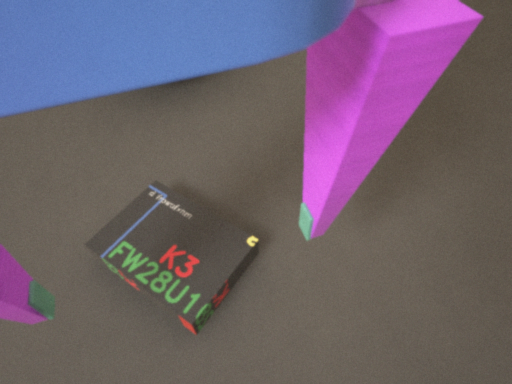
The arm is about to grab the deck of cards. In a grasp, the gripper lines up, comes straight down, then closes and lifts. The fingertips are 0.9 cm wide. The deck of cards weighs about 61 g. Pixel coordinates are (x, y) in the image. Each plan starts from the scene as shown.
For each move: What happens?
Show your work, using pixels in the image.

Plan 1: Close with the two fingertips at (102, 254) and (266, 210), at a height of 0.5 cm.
Way in: a finger hits the deck of cards at (93, 239).
Answer: A finger hits the deck of cards on the way in.

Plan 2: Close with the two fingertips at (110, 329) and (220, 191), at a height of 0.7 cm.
Way in: clear.
The fingers overlap it by 0.9 cm from their tips.
Width at the pads: 5.8 cm
Once gripped, the pads press on it about 5° from head-on.
Weight: about 61 g
Center of mass: (174, 248), 0.0 cm horizontally from the middle of where it's gripped
The pads can hold that.
Answer: It's held firmly, and lifts cleanly.

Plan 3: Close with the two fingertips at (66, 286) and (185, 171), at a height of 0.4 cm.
Way in: clear.
The fingers overlap it by 1.2 cm from their tips.
Width at the pads: 5.7 cm
Once gripped, the pads press on it head-on.
Weight: about 61 g
Center of mass: (174, 248), 3.9 cm horizontally from the middle of where it's gripped
The pads can hold that.
Answer: It's held firmly, and lifts cleanly.

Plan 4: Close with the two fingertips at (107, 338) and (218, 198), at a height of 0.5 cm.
Way in: clear.
The fingers overlap it by 1.1 cm from their tips.
Width at the pads: 5.8 cm
Once gripped, the pads press on it head-on.
Weight: about 61 g
Center of mass: (174, 248), 0.1 cm horizontally from the middle of where it's gripped
The pads can hold that.
Answer: It's held firmly, and lifts cleanly.

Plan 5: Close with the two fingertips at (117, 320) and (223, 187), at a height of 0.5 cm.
Way in: clear.
The fingers overlap it by 1.1 cm from their tips.
Width at the pads: 5.8 cm
Once gripped, the pads press on it about 5° from head-on.
Weight: about 61 g
Center of mass: (174, 248), 0.1 cm horizontally from the middle of where it's gripped
The pads can hold that.
Answer: It's held firmly, and lifts cleanly.
